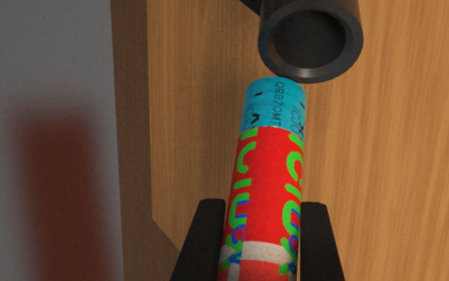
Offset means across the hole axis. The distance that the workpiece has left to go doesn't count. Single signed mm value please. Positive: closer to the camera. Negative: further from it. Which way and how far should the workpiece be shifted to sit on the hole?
16.4
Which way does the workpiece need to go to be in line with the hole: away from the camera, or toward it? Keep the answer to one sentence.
It needs to go toward the camera.
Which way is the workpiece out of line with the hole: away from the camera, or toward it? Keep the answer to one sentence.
It is out of line away from the camera.
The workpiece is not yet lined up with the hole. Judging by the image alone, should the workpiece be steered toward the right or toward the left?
Toward the right
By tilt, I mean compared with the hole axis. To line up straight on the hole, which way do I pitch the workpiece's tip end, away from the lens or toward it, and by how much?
Away from the lens, 4°
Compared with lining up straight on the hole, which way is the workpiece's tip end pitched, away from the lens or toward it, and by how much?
Toward the lens, 4°
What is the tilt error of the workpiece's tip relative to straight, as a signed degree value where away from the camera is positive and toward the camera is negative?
-4°
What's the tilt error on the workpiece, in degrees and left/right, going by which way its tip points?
3° right
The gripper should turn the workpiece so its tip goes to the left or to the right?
So the tip goes to the left.
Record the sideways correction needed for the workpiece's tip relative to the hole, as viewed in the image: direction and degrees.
Left, 3°
